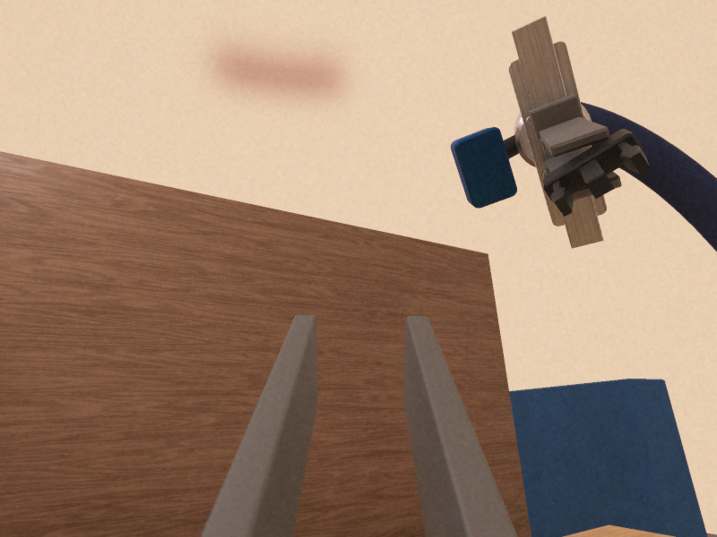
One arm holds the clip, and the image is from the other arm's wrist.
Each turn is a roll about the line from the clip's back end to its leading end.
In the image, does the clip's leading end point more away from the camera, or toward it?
Toward

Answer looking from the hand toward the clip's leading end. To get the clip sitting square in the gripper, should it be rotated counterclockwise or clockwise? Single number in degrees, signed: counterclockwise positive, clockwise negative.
16

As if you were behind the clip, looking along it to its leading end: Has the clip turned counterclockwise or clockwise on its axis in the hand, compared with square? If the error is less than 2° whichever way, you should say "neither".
Clockwise

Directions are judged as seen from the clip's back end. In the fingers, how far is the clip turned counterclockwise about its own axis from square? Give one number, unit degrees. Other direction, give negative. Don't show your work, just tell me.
-16
